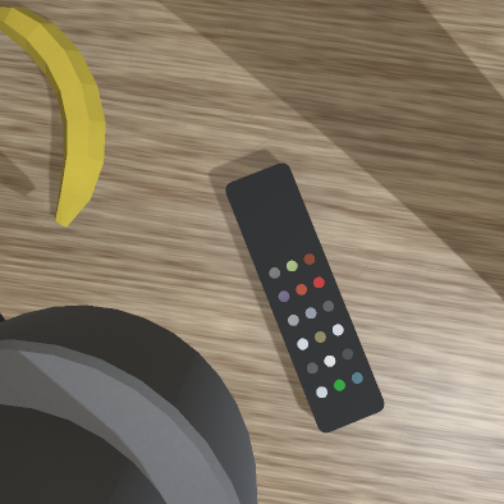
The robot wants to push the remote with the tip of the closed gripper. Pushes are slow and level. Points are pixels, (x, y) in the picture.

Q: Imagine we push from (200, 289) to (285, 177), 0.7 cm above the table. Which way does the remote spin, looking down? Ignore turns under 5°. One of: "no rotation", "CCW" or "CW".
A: CW

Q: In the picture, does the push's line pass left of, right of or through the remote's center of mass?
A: Left of it

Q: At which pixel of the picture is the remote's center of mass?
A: (302, 293)

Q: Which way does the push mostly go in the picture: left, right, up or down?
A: up
